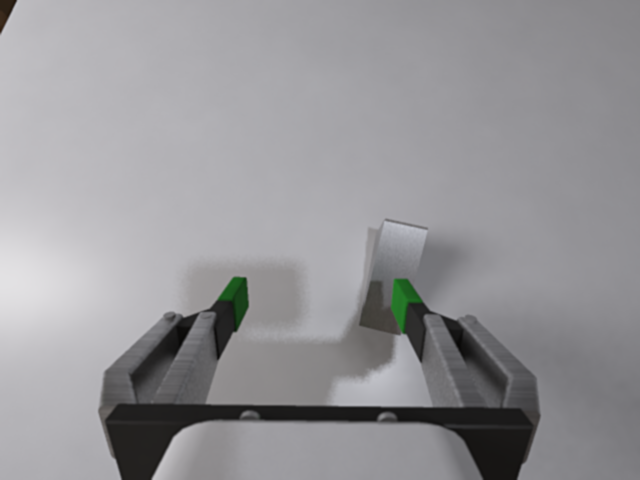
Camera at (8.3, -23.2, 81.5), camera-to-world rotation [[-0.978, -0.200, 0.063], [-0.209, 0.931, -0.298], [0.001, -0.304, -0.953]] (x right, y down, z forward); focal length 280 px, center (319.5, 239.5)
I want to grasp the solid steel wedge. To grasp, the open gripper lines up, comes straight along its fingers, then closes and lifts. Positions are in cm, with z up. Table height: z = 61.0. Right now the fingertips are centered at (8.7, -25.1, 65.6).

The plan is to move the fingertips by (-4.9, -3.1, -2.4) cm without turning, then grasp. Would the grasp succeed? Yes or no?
No
